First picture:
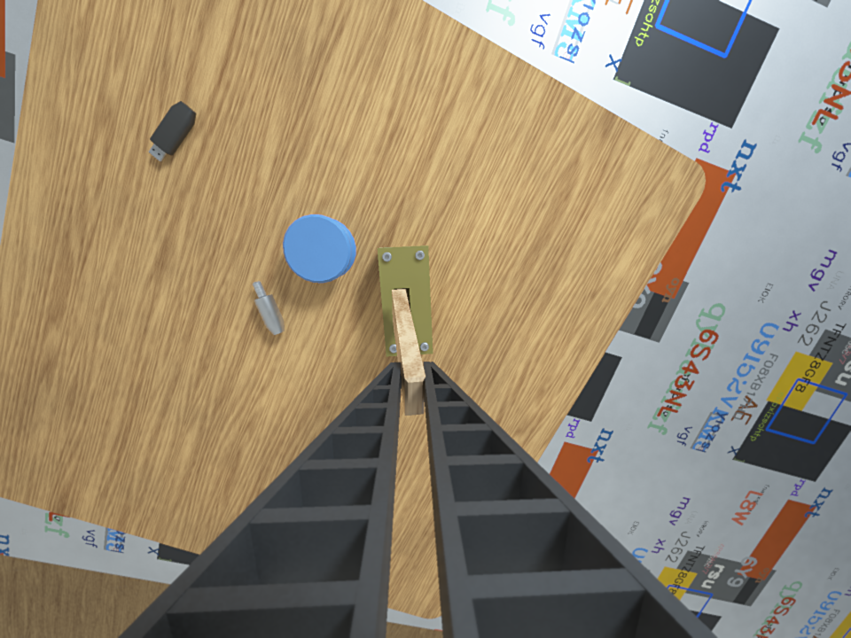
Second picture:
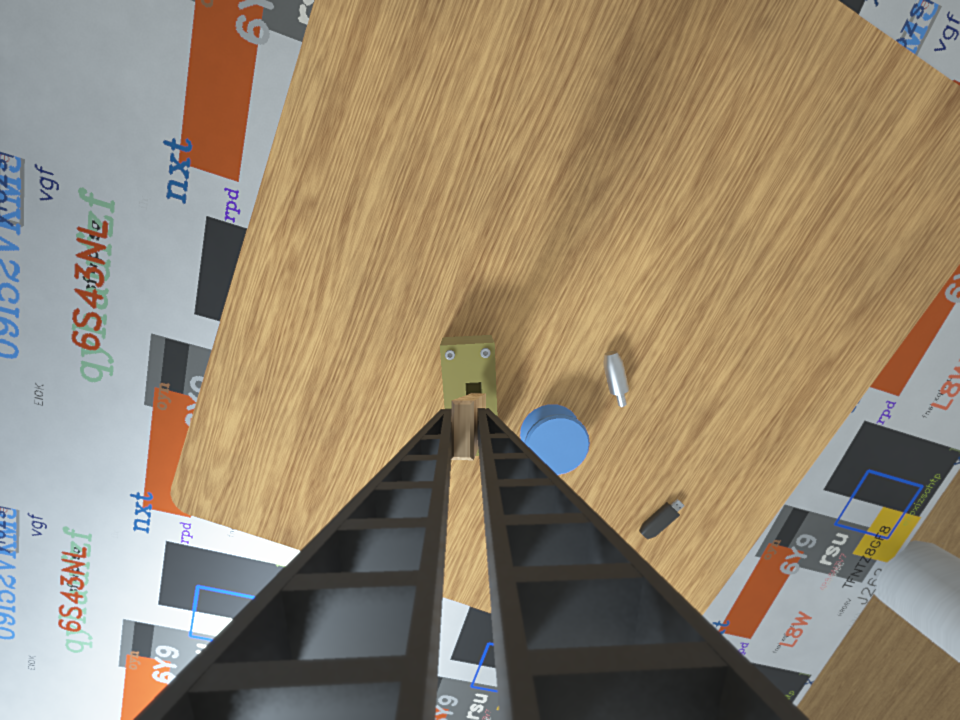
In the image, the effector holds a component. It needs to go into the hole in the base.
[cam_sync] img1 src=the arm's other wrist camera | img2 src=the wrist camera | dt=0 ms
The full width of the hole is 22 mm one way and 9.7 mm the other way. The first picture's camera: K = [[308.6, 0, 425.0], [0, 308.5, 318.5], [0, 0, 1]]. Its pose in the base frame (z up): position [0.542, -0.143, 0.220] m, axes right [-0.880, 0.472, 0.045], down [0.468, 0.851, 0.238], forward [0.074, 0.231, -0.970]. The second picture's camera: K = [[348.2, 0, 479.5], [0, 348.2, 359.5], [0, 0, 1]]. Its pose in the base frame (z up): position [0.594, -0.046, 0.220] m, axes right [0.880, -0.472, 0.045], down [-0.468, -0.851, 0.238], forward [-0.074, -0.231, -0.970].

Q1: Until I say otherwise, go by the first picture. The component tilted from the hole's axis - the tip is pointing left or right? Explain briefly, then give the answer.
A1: Tip at [398, 303]
50 mm back along its center line: [407, 354]
If it were straight, that would be at [394, 325]
The difference has a component of 12.3 px right
At about 2.19 px/mm, that's 12.3 / 2.19 = 5.6 mm
Its back end leans asin(5.6 / 50) = 6° that way, so its tip points left
So: left
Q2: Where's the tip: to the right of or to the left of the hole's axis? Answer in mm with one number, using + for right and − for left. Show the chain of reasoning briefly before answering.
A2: Tip at [398, 303], hole at [402, 305]
Gap along the axis ≈ 9.7 mm
Pushed straight in, it lands at [399, 300]
Its miss has a component of 3.4 px left
Scale that way ≈ 1.58 px/mm
Offset = 3.4 / 1.58 = 2.2 mm
So: -2.2
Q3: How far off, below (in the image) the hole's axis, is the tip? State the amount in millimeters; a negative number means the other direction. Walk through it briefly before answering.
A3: Tip at [398, 303], hole at [402, 305]
Gap along the axis ≈ 9.7 mm
Pushed straight in, it lands at [399, 300]
Its miss has a component of 4.6 px toward the top of the picture
Scale that way ≈ 1.55 px/mm
Offset = 4.6 / 1.55 = 3.0 mm
So: -3.0
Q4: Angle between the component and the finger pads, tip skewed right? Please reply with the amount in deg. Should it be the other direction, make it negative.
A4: -6
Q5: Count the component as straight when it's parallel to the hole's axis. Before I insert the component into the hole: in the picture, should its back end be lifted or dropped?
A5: Lifted
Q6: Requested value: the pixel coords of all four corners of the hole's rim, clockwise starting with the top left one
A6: [393, 288], [409, 287], [411, 321], [396, 322]
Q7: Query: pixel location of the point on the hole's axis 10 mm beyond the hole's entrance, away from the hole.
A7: [402, 308]
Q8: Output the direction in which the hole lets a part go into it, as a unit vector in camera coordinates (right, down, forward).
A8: [-0.04, -0.24, 0.97]
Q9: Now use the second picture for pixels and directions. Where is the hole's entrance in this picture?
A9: [474, 400]
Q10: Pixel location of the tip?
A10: [478, 411]
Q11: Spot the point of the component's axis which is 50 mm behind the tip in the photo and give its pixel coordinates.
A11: [470, 421]
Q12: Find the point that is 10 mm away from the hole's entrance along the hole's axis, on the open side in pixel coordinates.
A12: [475, 406]
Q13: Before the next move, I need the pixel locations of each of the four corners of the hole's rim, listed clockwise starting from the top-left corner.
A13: [465, 383], [481, 382], [483, 417], [467, 418]
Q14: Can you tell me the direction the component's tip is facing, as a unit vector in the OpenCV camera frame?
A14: [0.07, 0.06, 1.00]
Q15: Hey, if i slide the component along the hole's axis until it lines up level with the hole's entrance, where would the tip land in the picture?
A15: [478, 404]
